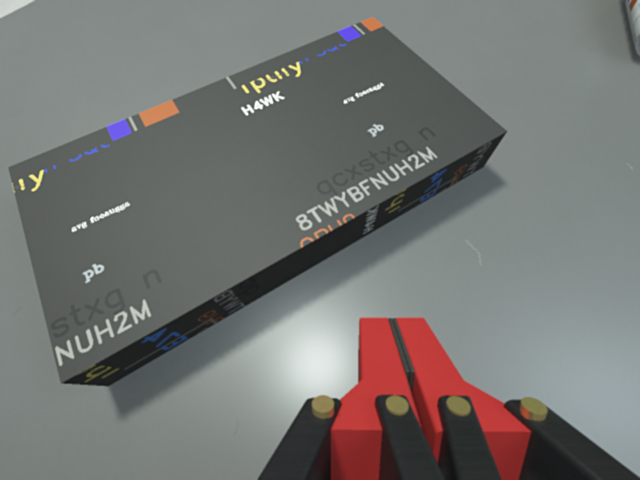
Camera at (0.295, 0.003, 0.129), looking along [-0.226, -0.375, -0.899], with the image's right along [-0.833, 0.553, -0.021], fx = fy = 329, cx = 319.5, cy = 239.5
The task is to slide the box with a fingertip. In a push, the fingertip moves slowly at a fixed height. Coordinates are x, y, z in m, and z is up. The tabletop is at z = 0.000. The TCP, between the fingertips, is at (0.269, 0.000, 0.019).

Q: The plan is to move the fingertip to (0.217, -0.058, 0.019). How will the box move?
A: It slides, and turns counterclockwise by about 15° (seen from above).
